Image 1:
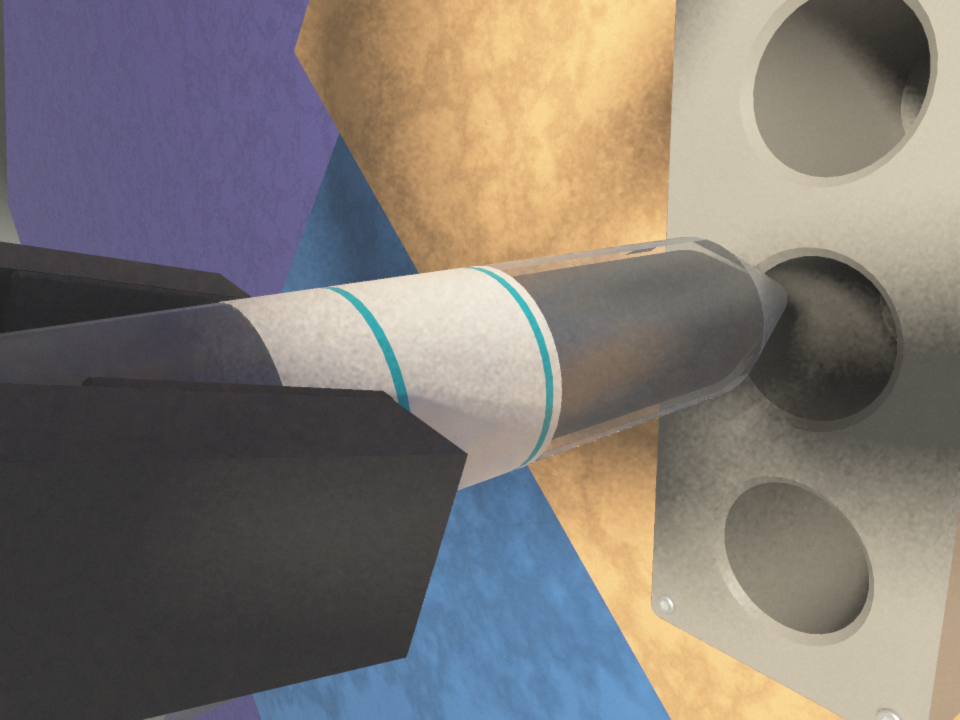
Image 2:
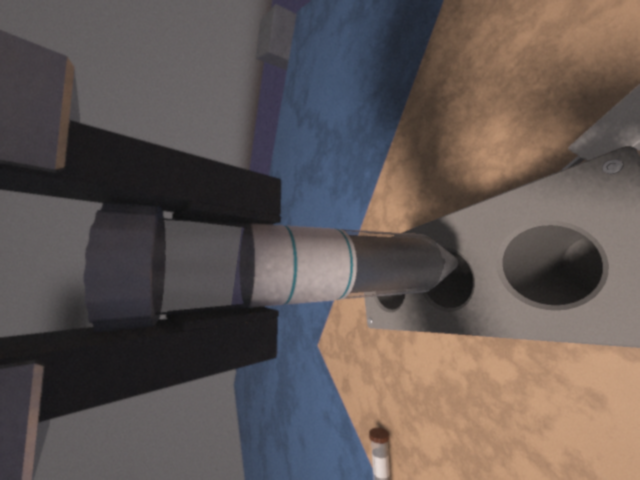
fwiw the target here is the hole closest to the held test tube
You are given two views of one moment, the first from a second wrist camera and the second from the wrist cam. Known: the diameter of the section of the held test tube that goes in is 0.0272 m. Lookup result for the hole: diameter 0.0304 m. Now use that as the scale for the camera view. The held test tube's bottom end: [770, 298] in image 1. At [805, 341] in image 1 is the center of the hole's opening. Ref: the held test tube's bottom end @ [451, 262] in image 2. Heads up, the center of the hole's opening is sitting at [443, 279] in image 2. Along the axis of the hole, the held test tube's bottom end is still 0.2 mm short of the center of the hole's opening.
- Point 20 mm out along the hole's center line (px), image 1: [742, 359]
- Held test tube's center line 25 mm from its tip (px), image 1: [687, 319]
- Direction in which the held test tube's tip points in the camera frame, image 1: [0.78, -0.18, 0.60]
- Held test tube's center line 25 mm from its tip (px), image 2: [416, 263]
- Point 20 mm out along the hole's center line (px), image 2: [416, 280]
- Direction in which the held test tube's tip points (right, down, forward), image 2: [0.89, 0.03, 0.46]
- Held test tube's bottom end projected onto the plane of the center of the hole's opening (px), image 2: [452, 262]
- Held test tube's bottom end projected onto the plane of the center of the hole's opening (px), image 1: [770, 298]
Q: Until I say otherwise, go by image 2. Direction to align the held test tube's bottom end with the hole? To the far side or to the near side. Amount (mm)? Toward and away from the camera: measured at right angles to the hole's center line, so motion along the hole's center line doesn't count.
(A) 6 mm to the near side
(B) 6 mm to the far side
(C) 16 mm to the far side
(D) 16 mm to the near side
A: B
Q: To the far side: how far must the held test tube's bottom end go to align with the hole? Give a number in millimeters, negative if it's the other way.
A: 6
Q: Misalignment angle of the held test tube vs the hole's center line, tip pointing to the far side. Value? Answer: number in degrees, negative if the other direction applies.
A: -1
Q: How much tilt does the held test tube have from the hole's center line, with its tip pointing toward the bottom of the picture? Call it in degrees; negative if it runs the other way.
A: -1
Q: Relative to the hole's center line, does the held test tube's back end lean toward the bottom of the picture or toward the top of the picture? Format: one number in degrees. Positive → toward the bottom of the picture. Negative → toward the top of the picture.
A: 1
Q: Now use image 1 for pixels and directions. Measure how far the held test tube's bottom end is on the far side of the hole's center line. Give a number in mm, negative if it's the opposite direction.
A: 5
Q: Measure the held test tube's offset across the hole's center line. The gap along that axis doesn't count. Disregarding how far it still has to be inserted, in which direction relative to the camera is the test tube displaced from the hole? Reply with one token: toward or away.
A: away
